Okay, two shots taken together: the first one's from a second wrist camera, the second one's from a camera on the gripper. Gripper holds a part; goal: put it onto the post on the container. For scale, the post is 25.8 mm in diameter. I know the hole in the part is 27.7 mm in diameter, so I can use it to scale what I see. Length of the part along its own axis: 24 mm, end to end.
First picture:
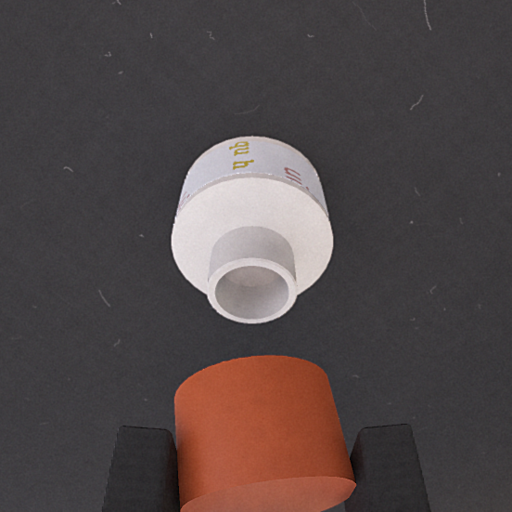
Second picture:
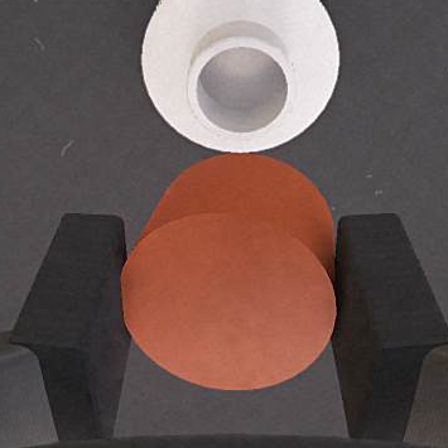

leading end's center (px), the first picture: [252, 396]
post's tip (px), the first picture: [252, 293]
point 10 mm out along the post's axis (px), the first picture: [251, 319]
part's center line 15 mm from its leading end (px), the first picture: [262, 463]
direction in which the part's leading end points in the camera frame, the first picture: [-0.13, -0.57, 0.81]
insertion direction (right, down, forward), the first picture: [0.00, -0.49, 0.87]
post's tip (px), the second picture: [241, 90]
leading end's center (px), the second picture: [244, 235]
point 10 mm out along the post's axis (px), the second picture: [242, 107]
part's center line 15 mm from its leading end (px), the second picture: [233, 279]
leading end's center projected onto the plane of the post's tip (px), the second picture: [240, 136]
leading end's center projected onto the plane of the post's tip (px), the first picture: [252, 263]

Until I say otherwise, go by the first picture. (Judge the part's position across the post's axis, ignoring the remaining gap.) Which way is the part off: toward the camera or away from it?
Toward the camera, 11 mm.

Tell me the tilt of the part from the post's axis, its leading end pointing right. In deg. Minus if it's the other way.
-8

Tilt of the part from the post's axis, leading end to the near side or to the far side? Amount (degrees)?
5° to the near side

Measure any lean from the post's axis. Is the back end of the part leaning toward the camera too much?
No
